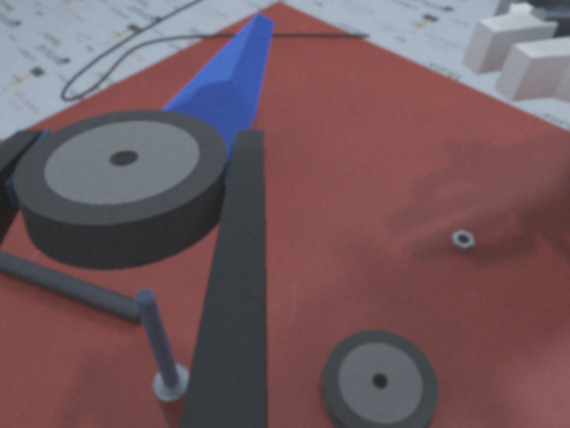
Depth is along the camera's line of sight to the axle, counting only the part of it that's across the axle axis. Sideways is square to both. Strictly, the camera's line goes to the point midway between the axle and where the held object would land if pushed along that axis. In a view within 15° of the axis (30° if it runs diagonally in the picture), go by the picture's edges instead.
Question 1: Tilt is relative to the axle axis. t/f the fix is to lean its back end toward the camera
true

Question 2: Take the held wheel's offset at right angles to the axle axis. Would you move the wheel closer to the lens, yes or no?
No

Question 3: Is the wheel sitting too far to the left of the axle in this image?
No

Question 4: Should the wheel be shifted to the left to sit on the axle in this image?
Yes

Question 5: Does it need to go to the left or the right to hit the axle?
left

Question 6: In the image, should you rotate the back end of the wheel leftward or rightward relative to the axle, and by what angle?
Leftward, 6°
